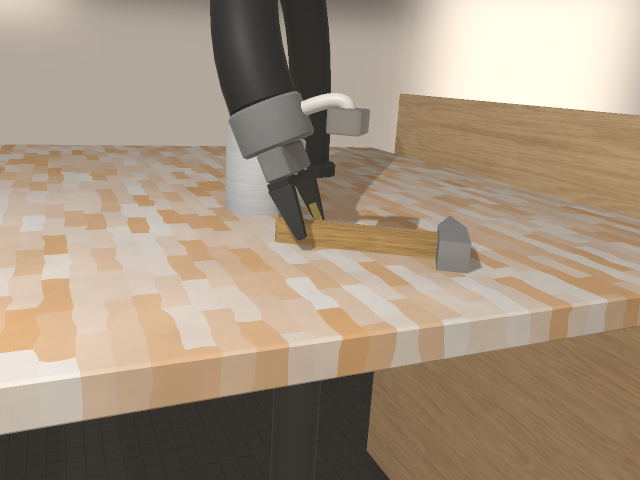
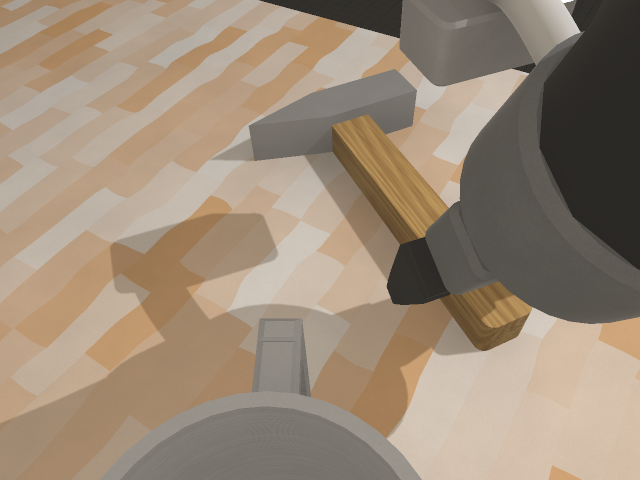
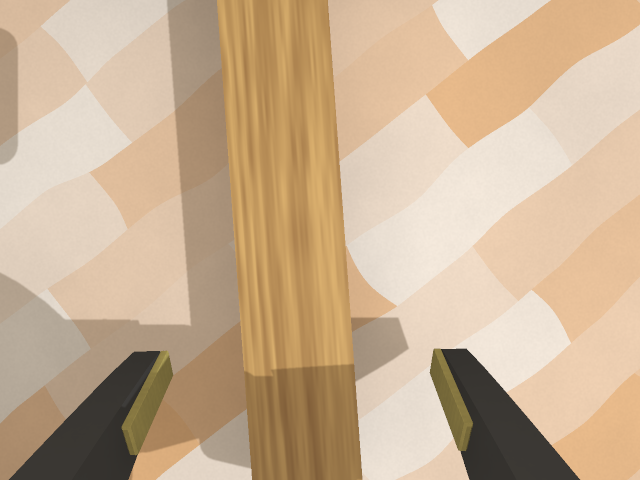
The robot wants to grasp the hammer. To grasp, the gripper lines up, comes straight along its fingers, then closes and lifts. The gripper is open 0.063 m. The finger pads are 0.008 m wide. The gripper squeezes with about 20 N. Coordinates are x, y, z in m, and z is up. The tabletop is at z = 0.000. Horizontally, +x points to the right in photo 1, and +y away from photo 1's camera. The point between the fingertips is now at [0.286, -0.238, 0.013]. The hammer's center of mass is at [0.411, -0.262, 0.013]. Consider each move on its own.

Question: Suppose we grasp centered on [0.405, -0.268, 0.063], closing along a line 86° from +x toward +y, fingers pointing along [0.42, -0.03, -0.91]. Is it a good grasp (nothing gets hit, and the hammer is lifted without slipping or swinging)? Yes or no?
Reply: No

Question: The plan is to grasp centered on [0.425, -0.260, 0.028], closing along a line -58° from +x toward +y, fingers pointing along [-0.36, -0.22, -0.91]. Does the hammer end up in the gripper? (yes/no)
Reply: no

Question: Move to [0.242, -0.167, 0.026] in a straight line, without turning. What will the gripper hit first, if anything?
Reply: The hammer
